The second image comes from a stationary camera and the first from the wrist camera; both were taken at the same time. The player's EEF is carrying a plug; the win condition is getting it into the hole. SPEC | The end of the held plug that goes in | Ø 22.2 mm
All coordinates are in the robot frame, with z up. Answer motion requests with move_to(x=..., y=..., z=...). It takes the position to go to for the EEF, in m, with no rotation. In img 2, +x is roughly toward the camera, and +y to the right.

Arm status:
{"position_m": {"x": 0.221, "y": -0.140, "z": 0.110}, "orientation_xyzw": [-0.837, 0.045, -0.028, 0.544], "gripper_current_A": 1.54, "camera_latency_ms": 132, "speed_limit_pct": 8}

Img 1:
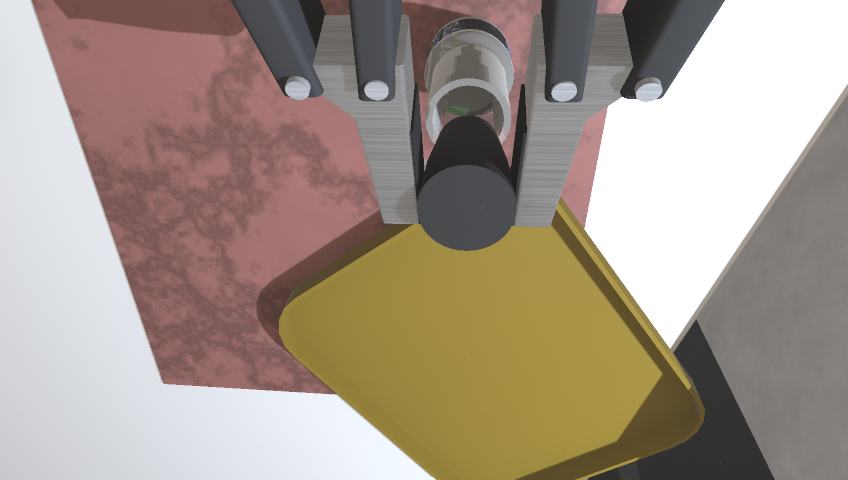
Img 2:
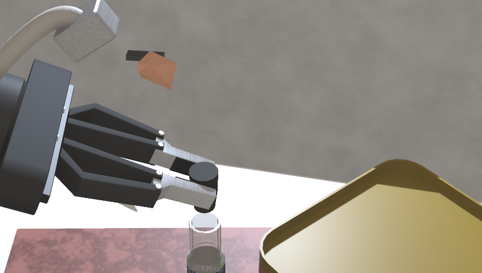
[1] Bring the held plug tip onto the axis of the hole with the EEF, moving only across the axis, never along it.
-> move_to(x=0.221, y=-0.140, z=0.110)
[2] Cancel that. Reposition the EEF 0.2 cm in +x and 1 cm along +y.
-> move_to(x=0.223, y=-0.130, z=0.110)
